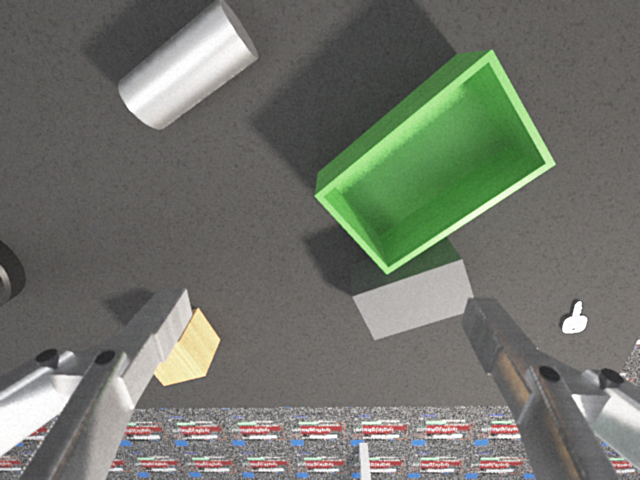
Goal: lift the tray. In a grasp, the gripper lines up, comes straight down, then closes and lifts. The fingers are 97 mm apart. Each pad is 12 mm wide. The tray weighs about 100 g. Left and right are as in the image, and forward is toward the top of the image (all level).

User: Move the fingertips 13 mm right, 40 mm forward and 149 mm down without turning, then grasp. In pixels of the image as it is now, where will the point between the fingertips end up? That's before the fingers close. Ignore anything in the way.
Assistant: (348, 124)

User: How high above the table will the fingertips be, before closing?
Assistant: 20 mm

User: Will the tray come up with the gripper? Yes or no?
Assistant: Yes
